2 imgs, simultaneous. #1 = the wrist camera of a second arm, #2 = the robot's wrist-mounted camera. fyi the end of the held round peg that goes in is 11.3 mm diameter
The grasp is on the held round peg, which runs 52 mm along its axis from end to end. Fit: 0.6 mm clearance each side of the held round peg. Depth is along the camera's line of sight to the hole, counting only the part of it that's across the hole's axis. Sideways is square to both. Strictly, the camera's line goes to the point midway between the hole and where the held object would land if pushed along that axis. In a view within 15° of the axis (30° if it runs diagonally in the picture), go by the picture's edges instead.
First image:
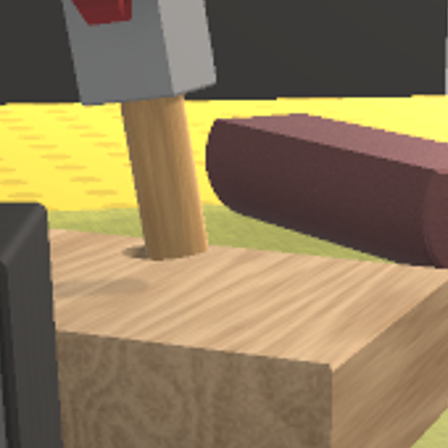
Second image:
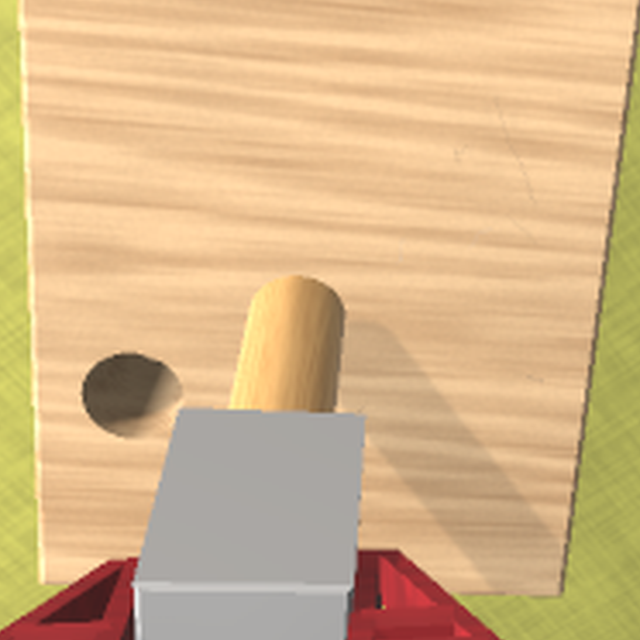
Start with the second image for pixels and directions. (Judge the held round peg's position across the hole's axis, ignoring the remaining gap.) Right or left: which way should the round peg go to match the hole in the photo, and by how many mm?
Left, 15 mm
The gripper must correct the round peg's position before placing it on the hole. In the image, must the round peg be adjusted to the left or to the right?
To the left
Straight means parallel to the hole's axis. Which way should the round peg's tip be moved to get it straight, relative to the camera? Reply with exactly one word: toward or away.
away
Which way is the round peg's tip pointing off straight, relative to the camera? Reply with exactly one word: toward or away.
toward
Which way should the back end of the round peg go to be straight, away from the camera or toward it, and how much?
Toward the camera, 9 degrees.
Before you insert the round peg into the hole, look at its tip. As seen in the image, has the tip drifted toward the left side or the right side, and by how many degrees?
The left side, 4 degrees
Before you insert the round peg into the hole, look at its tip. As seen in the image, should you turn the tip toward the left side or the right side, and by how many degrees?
The right side, 4 degrees
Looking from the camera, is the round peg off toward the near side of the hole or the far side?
Near side
